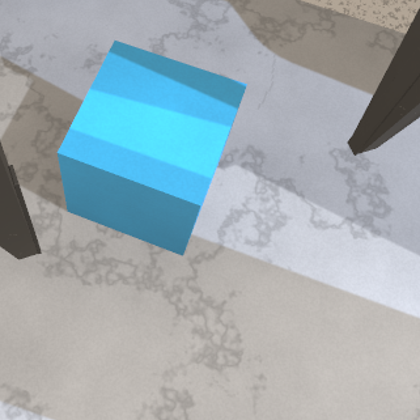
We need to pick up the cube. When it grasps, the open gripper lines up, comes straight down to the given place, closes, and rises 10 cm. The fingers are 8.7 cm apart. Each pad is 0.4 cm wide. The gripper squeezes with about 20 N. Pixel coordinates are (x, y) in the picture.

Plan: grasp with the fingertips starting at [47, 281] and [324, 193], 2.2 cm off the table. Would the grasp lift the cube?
No.
